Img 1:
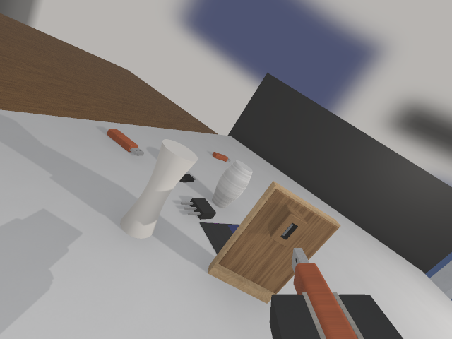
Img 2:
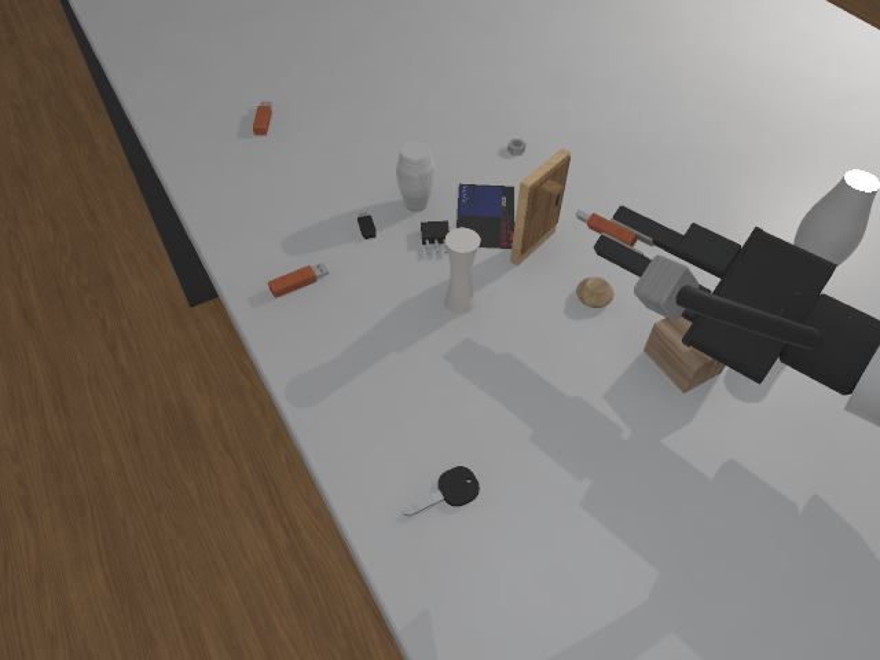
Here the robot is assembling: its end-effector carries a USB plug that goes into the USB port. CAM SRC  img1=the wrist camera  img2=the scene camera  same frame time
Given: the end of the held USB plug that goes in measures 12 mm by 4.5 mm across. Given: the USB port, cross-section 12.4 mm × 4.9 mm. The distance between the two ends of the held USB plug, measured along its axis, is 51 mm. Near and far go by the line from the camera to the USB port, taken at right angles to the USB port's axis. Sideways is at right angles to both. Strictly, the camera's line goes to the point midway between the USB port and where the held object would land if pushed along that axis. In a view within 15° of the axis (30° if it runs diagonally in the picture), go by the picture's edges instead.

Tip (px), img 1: (296, 256)
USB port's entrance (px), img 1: (289, 231)
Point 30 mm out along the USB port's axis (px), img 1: (304, 267)
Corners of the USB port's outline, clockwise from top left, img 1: (292, 222), (298, 226), (286, 240), (280, 236)
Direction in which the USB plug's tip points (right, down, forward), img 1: [-0.02, -0.31, 0.95]
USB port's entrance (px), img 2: (557, 200)
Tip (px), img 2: (577, 214)
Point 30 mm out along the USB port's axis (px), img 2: (588, 217)
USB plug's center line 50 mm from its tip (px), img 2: (633, 241)
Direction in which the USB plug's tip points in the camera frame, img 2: [-0.78, -0.49, 0.39]
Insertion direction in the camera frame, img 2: [-0.76, -0.52, 0.39]
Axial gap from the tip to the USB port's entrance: 21 mm
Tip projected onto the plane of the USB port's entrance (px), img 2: (556, 202)
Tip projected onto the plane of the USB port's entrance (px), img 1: (287, 234)

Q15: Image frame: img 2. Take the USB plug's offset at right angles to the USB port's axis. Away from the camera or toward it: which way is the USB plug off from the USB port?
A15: away

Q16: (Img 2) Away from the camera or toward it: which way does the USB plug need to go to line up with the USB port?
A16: toward

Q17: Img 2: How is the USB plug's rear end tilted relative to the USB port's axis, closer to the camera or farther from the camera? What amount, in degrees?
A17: 0°

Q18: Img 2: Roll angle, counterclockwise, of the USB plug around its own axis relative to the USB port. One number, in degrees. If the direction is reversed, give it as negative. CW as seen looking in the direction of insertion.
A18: 32

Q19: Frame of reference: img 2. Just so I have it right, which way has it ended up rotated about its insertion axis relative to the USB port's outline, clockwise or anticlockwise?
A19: Anticlockwise

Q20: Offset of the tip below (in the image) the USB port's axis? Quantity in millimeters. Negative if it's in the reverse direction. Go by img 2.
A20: 2

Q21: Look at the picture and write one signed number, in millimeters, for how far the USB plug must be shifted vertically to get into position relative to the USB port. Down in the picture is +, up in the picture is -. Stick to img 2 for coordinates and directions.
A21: -2 mm

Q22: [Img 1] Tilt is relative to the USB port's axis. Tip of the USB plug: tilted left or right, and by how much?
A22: Left by 2°
